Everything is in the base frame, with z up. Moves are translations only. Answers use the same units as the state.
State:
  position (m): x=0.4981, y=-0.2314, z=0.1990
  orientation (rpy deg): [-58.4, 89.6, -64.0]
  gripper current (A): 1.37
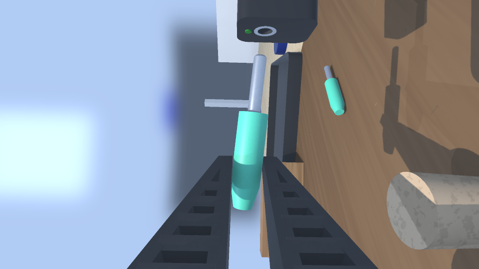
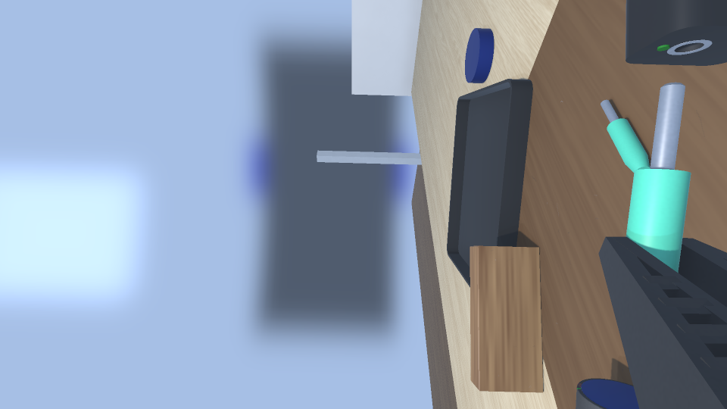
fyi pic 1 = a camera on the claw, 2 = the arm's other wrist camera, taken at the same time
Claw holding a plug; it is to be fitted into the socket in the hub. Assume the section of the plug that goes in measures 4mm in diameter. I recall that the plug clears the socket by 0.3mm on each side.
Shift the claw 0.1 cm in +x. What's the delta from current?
x=0.0010, y=0.0000, z=0.0000
